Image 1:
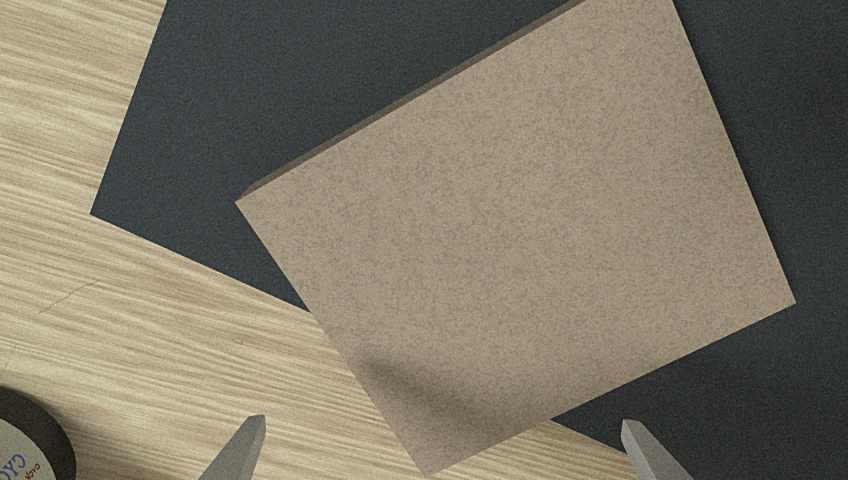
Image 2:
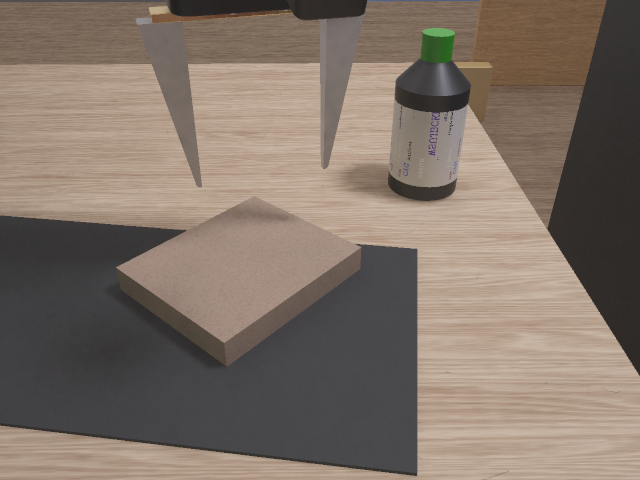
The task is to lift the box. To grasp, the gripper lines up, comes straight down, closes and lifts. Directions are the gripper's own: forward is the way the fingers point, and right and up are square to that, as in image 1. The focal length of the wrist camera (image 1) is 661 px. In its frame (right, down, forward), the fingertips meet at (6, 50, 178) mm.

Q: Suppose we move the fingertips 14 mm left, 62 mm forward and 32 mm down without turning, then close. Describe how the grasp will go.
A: A finger hits the box on the way in.

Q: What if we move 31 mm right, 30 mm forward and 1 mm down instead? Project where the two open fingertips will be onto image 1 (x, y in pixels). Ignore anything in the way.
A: (387, 369) and (692, 373)

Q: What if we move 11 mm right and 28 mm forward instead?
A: (319, 370) and (629, 374)

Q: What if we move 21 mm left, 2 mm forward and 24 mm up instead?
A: (179, 338) and (549, 344)

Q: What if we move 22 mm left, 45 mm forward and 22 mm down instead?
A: (232, 398) and (511, 402)

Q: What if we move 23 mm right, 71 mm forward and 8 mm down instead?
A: (368, 328) and (624, 332)

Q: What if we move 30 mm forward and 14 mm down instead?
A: (288, 403) and (589, 407)

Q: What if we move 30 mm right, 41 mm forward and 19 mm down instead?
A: (383, 399) and (666, 403)
